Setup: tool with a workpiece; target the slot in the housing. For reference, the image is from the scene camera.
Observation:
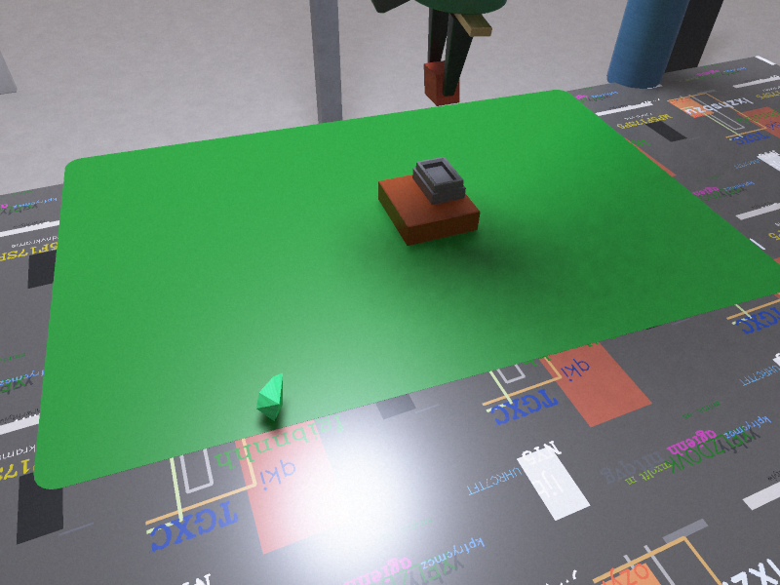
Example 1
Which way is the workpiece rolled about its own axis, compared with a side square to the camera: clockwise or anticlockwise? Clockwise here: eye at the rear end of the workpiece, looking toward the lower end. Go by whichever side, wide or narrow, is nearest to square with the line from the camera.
Anticlockwise

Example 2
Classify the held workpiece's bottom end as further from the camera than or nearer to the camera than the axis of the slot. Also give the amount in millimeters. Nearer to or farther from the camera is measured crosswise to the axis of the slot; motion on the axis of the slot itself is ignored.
Nearer, 1.9 mm

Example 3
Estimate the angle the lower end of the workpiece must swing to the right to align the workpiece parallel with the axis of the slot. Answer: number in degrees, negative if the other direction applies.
-6

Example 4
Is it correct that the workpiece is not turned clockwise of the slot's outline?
No

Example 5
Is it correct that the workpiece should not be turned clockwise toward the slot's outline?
Yes

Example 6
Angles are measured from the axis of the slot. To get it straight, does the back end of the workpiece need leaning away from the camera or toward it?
Toward the camera

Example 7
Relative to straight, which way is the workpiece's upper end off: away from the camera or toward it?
Its upper end is off away from the camera.

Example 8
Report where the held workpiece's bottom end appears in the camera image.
(441, 98)

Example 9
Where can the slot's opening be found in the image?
(439, 170)

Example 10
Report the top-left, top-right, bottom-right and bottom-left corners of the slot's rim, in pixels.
(422, 163), (442, 159), (457, 178), (437, 182)

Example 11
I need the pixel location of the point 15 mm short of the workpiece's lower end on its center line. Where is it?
(441, 79)

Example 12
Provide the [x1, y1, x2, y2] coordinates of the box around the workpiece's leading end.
[424, 90, 459, 106]

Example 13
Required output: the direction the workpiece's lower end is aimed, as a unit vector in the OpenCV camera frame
[0.07, 0.79, 0.61]

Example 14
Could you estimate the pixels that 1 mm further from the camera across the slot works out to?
0.6

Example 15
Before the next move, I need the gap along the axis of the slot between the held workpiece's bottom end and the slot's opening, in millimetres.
69.0 mm

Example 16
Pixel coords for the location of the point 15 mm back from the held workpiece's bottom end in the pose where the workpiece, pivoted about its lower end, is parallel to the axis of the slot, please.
(443, 80)

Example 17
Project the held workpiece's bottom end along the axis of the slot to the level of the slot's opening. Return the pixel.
(435, 171)
